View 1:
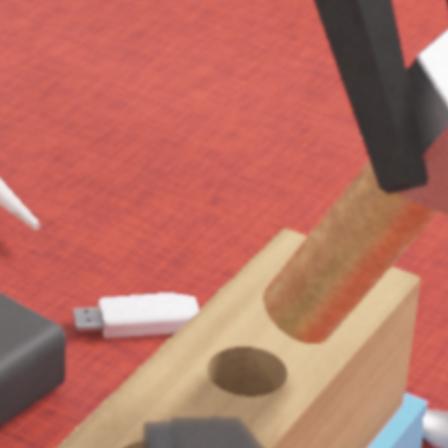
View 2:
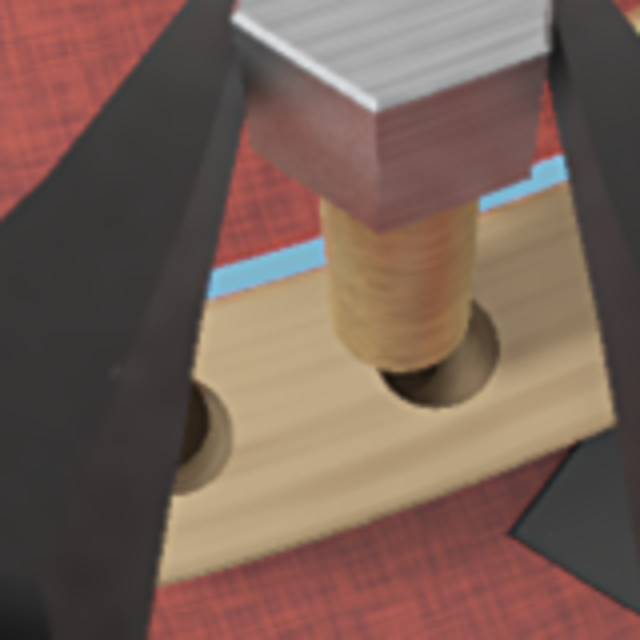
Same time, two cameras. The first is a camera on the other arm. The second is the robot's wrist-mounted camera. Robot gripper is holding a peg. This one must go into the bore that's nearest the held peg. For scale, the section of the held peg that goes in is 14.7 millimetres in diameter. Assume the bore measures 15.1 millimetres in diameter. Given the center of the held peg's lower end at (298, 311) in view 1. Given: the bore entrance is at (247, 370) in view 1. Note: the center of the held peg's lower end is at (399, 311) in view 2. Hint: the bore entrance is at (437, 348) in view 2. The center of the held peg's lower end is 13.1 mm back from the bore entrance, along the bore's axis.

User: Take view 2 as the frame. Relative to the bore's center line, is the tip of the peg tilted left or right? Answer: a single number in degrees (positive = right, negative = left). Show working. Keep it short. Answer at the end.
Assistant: Tip at (399, 311)
50 mm back along its center line: (399, 50)
If it were straight, that would be at (558, 297)
The difference has a component of 134.3 px left
At about 12.78 px/mm, that's 134.3 / 12.78 = 10.5 mm
Its rear end leans asin(10.5 / 50) = 12° that way, so its tip points right
Answer: 12
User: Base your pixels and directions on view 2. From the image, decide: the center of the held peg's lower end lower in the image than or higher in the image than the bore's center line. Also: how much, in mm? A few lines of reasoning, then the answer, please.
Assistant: Tip at (399, 311), bore at (437, 348)
Gap along the axis ≈ 13.1 mm
Pushed straight in, it lands at (373, 313)
Its miss has a component of 35.6 px up in the image
Scale that way ≈ 8.14 px/mm
Offset = 35.6 / 8.14 = 4.4 mm
Answer: higher, 4.4 mm
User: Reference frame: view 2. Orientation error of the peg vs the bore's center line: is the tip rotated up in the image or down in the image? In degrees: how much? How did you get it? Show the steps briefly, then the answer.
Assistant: Tip at (399, 311)
50 mm back along its center line: (399, 50)
If it were straight, that would be at (558, 297)
The difference has a component of 255.3 px up in the image
At about 12.59 px/mm, that's 255.3 / 12.59 = 20.3 mm
Its rear end leans asin(20.3 / 50) = 24° that way, so its tip points down in the image
Answer: down, 24°
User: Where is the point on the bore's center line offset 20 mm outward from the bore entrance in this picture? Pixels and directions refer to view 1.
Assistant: (253, 282)
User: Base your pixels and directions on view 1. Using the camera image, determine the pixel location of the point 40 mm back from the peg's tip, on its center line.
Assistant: (417, 170)
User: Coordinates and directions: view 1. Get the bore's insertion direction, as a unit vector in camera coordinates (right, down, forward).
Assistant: [-0.01, 0.85, 0.53]
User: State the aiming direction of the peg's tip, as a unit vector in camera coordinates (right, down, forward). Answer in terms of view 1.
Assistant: [-0.42, 0.65, 0.64]
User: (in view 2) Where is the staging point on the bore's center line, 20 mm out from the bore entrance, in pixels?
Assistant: (487, 349)
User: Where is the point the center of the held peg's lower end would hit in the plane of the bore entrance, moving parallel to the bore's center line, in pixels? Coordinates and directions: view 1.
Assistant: (293, 368)
